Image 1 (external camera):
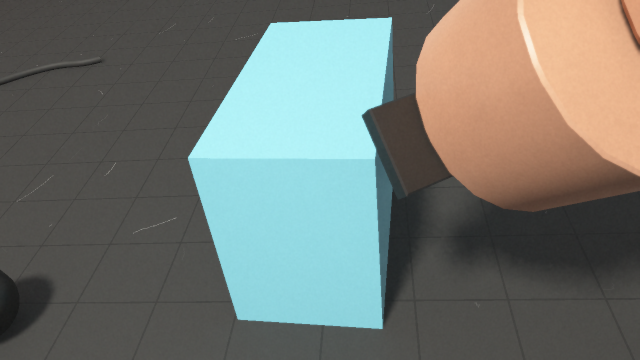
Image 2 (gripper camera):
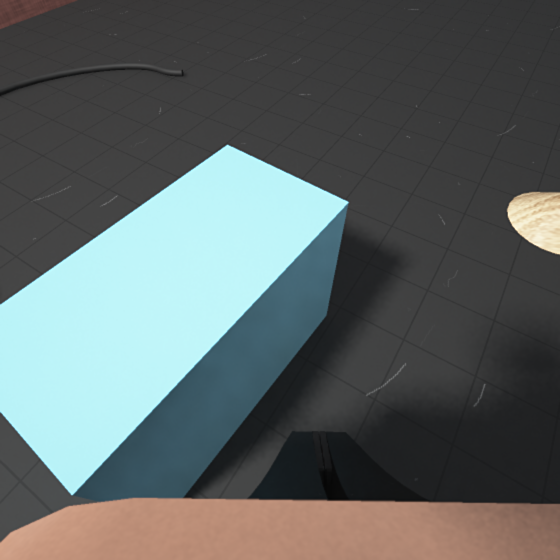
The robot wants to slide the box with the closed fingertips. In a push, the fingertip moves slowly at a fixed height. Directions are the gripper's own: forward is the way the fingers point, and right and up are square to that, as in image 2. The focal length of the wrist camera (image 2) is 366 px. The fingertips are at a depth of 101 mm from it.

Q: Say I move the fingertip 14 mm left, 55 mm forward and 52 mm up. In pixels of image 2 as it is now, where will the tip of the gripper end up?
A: [274, 240]

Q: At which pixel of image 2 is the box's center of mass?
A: [198, 325]

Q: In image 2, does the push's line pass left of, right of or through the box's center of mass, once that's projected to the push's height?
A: Right of it

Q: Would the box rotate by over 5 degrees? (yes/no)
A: yes

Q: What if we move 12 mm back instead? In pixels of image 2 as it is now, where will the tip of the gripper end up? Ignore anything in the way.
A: [322, 477]

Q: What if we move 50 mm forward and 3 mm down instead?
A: [306, 376]

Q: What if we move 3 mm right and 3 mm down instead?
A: [329, 456]

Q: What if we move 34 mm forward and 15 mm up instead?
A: [310, 350]

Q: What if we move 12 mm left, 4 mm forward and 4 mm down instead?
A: [276, 450]
